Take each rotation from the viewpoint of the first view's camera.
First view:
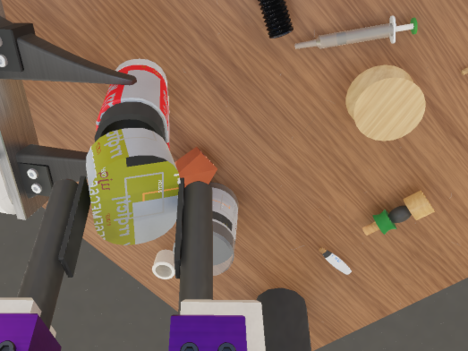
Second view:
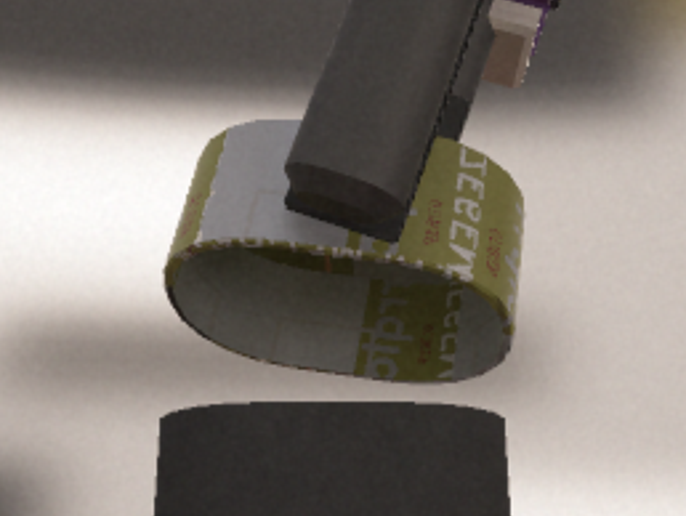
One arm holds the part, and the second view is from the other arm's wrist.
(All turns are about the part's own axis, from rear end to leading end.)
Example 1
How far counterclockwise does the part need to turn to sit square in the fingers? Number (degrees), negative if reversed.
2

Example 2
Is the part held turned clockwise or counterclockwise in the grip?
clockwise
